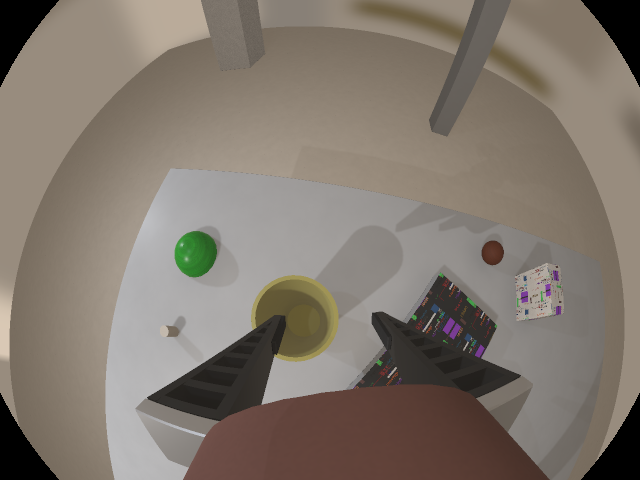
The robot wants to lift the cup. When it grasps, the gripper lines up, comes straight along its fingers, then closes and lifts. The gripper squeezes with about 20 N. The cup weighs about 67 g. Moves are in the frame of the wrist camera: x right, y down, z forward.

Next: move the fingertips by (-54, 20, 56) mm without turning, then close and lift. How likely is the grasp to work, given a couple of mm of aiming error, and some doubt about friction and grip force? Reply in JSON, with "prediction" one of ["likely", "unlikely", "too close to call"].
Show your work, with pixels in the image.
Open fingertips: (237, 316) and (293, 318)
Their height above the table: 92 mm
Way in: clear.
The fingers overlap it by 24 mm from their tips.
Width at the pads: 5 mm
Once gripped, the pads press on it head-on.
Weight: about 67 g
Center of mass: (300, 319)
The pads can hold that.
Answer: {"prediction": "likely"}

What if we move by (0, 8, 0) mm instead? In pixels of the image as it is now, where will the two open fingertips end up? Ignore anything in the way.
(286, 332) and (370, 329)

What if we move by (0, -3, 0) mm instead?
(285, 316) and (371, 313)

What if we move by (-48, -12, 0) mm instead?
(211, 297) and (290, 300)

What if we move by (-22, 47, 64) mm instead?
(274, 342) and (329, 342)

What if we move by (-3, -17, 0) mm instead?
(279, 292) and (367, 290)

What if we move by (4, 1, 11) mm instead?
(294, 315) and (373, 312)

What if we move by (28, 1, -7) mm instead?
(334, 327) and (418, 319)
